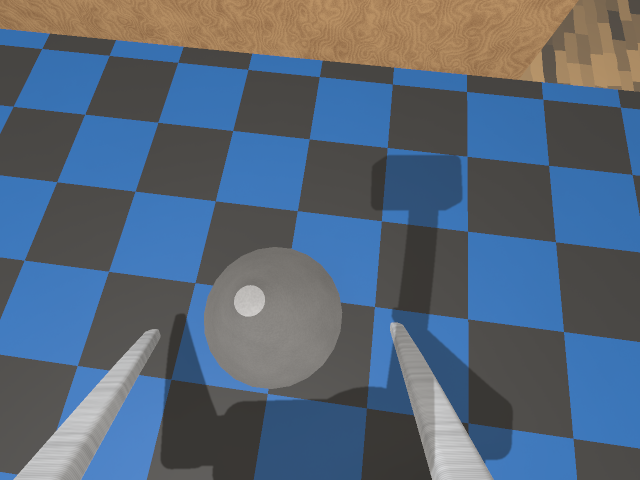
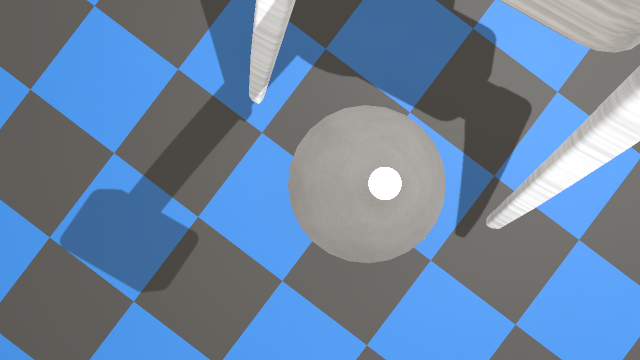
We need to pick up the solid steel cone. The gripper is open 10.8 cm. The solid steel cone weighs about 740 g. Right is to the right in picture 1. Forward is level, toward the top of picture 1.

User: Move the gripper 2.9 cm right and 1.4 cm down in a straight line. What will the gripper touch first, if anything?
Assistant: The solid steel cone
